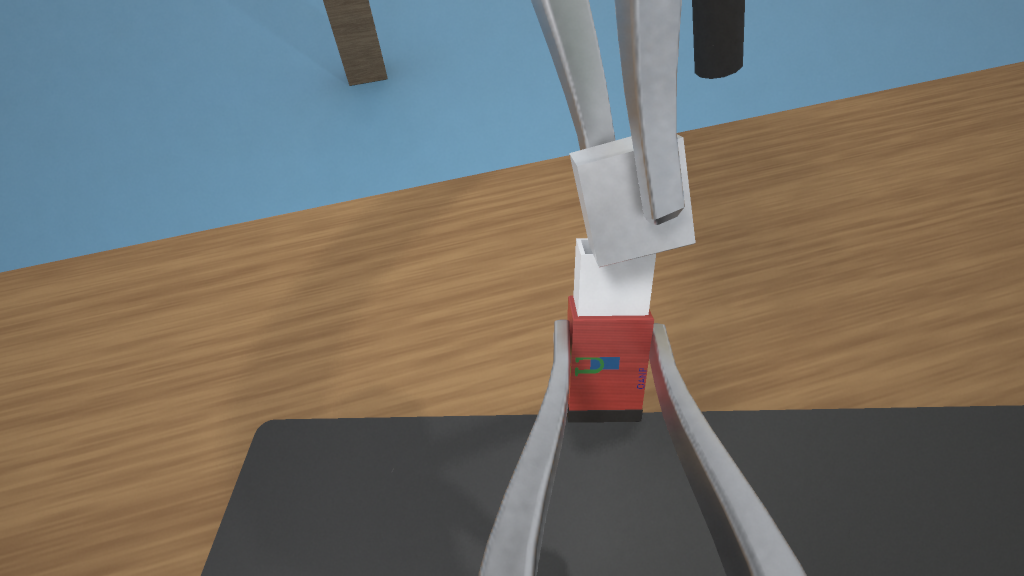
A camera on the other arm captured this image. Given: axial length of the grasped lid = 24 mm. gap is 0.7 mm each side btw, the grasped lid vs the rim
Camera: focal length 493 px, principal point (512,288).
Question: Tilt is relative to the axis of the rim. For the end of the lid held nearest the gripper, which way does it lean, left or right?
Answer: left

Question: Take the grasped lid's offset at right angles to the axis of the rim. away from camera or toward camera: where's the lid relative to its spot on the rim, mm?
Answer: toward camera, 5.5 mm

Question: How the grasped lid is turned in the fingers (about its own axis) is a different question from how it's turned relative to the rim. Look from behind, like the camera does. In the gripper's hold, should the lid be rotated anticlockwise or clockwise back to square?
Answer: It should be rotated anticlockwise by 22 degrees.

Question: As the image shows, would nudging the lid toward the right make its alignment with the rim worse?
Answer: Yes
